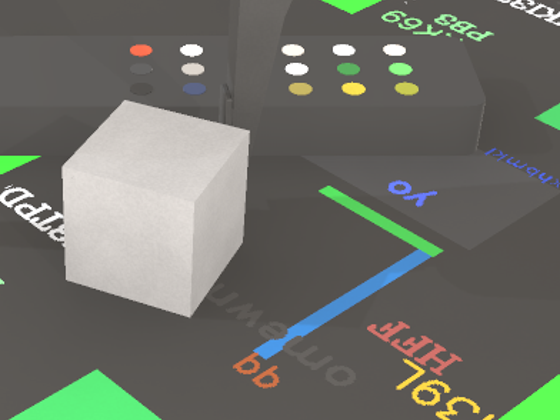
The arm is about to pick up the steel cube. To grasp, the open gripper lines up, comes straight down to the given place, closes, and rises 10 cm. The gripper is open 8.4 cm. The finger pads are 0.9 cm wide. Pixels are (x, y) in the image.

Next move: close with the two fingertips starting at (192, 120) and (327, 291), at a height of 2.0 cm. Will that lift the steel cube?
No.
